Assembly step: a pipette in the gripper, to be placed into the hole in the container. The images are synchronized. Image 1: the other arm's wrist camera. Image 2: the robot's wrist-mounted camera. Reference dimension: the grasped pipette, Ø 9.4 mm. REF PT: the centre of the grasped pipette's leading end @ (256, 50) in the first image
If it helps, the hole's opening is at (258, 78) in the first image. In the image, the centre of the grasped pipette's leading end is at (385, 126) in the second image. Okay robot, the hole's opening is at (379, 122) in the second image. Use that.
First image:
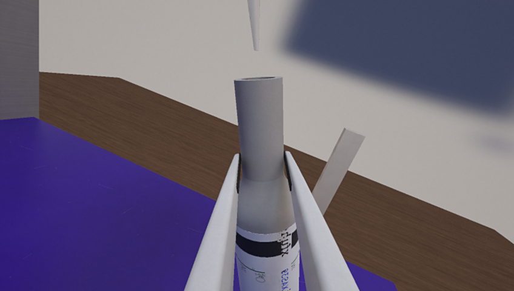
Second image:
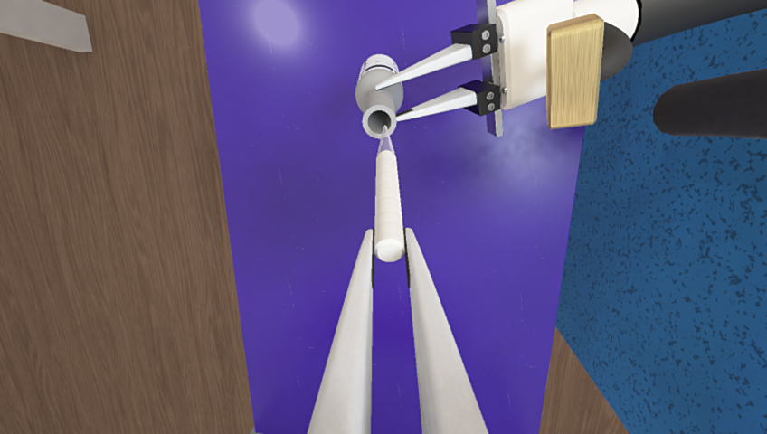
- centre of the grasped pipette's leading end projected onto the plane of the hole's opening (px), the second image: (384, 120)
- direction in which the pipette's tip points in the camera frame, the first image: [0.06, 0.93, 0.36]
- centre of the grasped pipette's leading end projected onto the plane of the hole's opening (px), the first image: (257, 78)

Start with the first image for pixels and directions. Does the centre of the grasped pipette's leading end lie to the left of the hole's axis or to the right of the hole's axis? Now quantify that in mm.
0 mm

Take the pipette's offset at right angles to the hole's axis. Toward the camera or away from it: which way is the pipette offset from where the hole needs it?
Toward

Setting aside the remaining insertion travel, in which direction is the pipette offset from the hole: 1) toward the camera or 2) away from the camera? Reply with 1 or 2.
1
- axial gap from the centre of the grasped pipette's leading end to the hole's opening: 11 mm

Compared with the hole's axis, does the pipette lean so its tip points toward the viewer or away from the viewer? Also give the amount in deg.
0°
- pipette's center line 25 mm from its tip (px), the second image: (385, 143)

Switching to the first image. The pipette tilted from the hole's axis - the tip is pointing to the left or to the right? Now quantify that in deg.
0°
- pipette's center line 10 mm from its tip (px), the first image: (254, 21)
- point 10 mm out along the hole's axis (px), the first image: (256, 53)
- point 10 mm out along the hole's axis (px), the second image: (379, 127)
